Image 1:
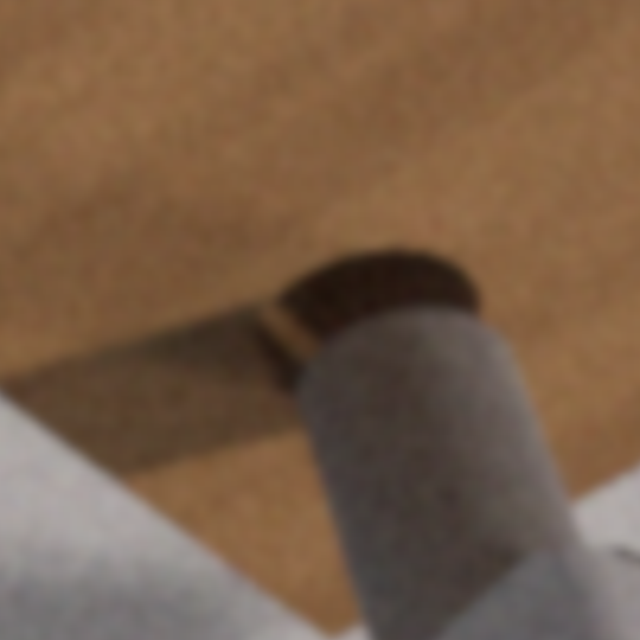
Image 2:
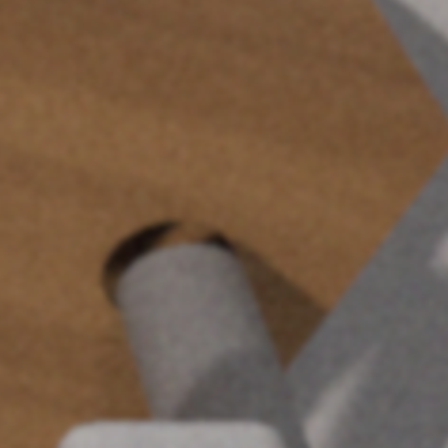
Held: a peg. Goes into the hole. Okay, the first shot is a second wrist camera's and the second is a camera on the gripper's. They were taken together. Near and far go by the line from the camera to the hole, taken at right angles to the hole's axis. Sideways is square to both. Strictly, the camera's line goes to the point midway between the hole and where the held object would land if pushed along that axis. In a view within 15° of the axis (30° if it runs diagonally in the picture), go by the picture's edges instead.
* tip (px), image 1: (401, 375)
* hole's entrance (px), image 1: (365, 328)
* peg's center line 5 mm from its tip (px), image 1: (444, 500)
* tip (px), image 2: (178, 281)
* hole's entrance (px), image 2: (168, 270)
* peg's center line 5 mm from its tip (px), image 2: (203, 356)
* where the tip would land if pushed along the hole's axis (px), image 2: (170, 260)
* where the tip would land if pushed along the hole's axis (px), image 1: (385, 334)
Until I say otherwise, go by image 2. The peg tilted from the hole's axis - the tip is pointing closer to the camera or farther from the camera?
closer
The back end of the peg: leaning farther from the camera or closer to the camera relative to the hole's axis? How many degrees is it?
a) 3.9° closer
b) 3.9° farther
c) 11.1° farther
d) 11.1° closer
b
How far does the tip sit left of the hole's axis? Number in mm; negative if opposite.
0
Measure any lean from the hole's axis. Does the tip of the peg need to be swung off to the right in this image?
No.
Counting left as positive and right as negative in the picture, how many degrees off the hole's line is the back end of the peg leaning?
2.1°
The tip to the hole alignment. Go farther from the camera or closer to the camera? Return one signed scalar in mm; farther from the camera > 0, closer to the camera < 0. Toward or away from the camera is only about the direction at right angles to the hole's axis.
1
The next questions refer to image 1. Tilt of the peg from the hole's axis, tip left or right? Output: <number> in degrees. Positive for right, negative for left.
2.5
